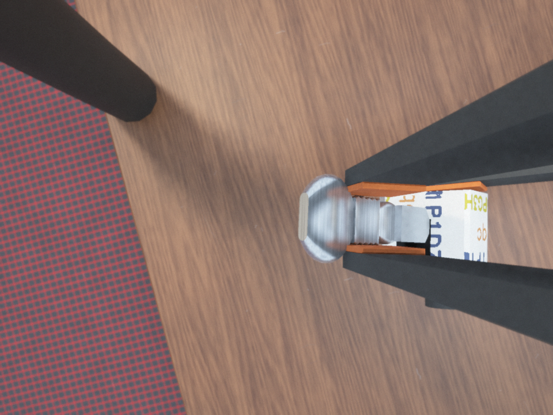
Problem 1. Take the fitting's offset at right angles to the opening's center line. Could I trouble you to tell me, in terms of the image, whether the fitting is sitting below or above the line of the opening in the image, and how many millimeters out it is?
Above, 4.1 mm

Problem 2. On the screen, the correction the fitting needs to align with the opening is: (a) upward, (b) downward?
(b) downward

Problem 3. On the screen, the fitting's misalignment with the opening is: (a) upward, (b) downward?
(a) upward

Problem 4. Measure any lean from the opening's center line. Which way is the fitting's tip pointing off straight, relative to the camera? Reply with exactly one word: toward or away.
toward

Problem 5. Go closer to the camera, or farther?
Farther.

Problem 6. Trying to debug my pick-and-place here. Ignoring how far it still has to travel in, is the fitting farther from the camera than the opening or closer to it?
Closer

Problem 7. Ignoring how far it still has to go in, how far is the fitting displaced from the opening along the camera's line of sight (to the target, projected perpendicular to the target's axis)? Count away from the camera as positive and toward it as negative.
-4.0 mm
